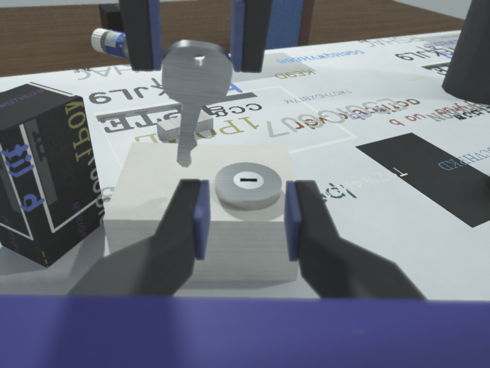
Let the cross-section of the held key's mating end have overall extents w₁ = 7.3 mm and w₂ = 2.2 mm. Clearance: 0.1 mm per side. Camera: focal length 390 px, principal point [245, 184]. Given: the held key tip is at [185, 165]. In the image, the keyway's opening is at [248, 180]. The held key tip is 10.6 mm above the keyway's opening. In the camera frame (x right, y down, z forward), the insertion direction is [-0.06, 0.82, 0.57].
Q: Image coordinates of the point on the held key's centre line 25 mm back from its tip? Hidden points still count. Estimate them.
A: [191, 119]
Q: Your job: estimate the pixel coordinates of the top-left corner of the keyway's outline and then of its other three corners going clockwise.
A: [239, 178], [257, 178], [257, 181], [240, 181]
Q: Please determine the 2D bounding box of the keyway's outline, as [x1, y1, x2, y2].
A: [239, 178, 257, 181]
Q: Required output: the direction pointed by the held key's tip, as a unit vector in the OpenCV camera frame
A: [-0.20, 0.62, 0.76]
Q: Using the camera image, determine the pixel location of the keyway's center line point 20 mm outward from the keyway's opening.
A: [251, 139]
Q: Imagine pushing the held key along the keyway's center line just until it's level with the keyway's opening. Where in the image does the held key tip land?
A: [185, 186]
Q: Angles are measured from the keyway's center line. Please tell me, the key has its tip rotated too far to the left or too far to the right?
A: Too far to the left.
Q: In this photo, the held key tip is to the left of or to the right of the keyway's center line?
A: left
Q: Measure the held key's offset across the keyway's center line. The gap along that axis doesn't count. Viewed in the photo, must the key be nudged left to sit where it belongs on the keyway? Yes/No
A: No
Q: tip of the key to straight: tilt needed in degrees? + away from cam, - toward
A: -16°
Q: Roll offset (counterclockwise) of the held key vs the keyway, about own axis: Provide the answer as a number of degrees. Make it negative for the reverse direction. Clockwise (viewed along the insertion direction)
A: 4
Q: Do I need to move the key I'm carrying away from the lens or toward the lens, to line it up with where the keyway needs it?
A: I need to move it away from the lens.
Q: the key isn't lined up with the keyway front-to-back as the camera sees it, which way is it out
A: forward, toward the camera
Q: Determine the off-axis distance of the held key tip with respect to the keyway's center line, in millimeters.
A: 27
